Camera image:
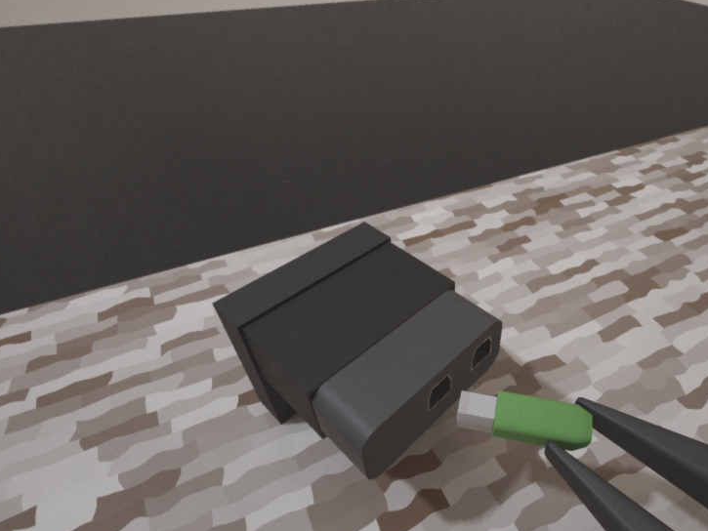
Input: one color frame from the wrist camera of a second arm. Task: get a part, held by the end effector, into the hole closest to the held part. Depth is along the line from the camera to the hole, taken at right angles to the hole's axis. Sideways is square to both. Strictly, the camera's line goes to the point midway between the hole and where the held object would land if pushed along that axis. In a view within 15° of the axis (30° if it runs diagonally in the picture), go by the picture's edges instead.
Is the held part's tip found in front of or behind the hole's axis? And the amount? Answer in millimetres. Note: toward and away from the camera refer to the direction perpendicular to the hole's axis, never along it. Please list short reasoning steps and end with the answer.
Tip at (459, 406), hole at (440, 391)
Gap along the axis ≈ 11.9 mm
Pushed straight in, it lands at (440, 391)
Its miss has a component of 0.2 px toward the viewer
Scale that way ≈ 0.84 px/mm
Offset = 0.2 / 0.84 = 0.2 mm
Answer: in front, 0.2 mm

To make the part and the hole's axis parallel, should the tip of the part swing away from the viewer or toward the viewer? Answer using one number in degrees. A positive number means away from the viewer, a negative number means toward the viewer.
+16

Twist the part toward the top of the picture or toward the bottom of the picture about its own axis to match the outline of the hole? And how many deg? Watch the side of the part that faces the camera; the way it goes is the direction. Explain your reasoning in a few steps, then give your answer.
Across its tip, its midline runs from (456, 421) to (462, 391)
Matched to the hole, that would run from (456, 420) to (462, 393)
So it's rolled about 12° toward the bottom of the picture
Answer: up, 12°

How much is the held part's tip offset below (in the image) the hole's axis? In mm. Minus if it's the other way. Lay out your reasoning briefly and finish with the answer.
Tip at (459, 406), hole at (440, 391)
Gap along the axis ≈ 11.9 mm
Pushed straight in, it lands at (440, 391)
Its miss has a component of 0.2 px toward the top of the picture
Scale that way ≈ 2.25 px/mm
Offset = 0.2 / 2.25 = 0.1 mm
Answer: -0.1

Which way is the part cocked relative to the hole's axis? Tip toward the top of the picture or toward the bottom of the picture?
down
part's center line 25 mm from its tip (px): (515, 416)
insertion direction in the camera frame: [-0.75, -0.45, 0.48]
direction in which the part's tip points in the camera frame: [-0.98, -0.15, 0.10]
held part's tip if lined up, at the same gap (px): (459, 406)
